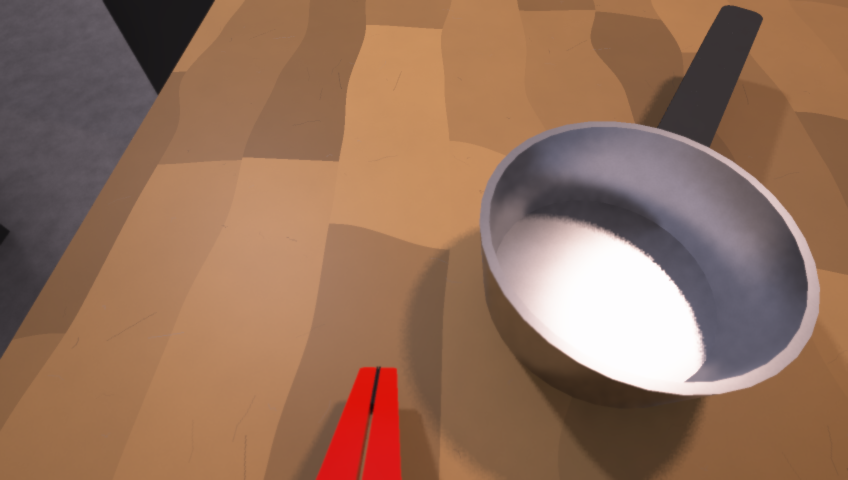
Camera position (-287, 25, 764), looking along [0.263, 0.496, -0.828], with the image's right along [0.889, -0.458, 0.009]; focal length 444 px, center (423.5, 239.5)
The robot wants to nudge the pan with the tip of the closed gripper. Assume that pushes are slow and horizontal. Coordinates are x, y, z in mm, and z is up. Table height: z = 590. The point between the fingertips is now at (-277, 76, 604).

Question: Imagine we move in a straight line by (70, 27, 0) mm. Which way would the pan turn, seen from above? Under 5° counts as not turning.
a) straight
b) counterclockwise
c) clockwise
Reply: c
